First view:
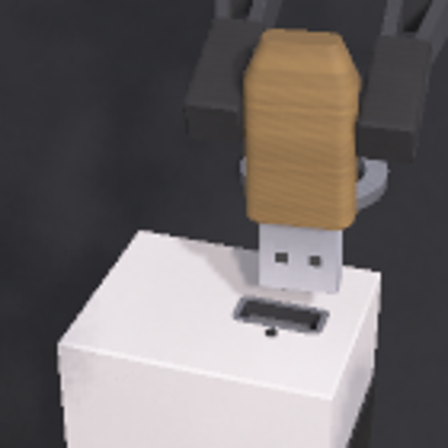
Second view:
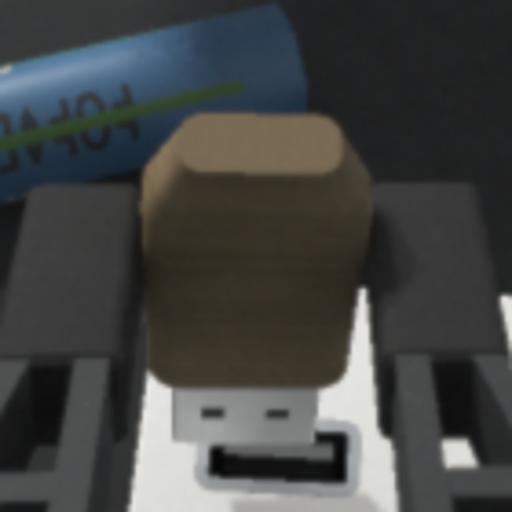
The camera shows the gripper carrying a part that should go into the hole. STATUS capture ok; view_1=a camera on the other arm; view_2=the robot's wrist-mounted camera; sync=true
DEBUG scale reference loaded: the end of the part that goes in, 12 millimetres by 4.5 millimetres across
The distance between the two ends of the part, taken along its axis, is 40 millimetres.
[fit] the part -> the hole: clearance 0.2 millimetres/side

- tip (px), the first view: (301, 283)
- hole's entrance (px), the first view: (280, 315)
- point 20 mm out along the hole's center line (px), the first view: (284, 204)
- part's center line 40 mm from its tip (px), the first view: (301, 39)
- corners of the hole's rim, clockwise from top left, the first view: (246, 299), (322, 313), (315, 331), (237, 316)
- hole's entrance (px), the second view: (278, 454)
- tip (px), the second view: (243, 420)
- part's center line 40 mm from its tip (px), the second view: (260, 146)
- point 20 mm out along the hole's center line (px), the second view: (280, 342)
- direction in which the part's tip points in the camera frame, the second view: [-0.07, 0.69, 0.72]
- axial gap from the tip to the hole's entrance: 7 mm
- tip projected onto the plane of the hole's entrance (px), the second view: (244, 453)
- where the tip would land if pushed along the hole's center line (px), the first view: (299, 318)
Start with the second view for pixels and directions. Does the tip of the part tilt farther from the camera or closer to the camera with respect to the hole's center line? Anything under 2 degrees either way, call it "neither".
neither
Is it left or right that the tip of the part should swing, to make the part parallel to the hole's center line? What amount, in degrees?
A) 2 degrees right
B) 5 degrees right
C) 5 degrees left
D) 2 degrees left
A
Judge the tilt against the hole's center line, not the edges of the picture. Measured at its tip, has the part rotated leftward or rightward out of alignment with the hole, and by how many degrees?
Leftward, 2°
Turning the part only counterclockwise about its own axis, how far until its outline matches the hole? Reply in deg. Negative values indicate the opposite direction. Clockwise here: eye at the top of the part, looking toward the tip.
-4
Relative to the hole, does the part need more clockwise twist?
Yes.
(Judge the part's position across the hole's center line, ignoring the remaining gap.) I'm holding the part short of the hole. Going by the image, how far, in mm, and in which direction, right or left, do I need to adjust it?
3 mm, right
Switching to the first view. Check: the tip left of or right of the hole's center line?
right
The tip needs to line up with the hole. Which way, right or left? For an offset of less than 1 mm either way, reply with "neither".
left
